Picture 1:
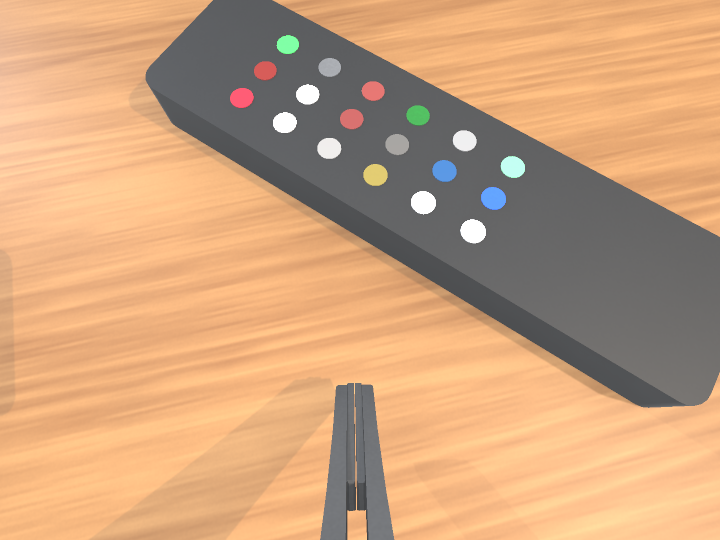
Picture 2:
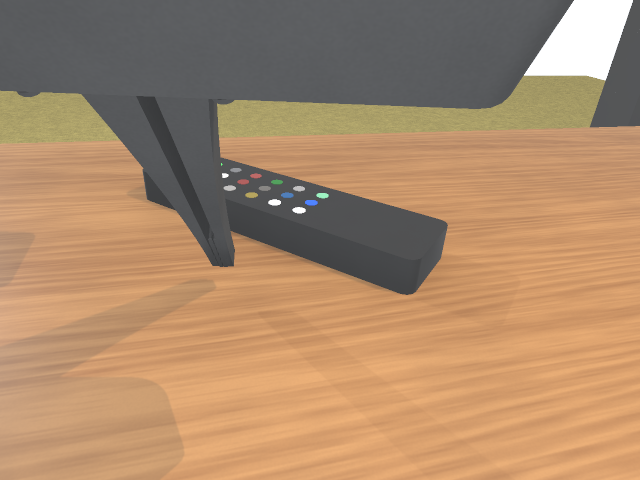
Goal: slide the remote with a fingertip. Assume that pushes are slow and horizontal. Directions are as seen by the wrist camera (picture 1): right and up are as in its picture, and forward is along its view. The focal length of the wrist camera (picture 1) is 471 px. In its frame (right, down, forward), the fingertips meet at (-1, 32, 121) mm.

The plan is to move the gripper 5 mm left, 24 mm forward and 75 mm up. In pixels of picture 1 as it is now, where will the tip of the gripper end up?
(337, 130)

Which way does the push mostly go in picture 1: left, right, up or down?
up

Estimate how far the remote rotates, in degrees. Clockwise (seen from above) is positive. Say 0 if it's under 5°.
15

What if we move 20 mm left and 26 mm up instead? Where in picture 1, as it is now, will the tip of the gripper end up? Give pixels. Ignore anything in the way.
(275, 292)

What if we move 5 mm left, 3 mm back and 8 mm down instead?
(335, 428)

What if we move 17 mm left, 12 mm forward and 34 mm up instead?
(295, 263)

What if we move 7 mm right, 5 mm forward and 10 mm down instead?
(380, 427)

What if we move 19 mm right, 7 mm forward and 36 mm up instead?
(425, 254)

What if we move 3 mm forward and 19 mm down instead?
(354, 465)
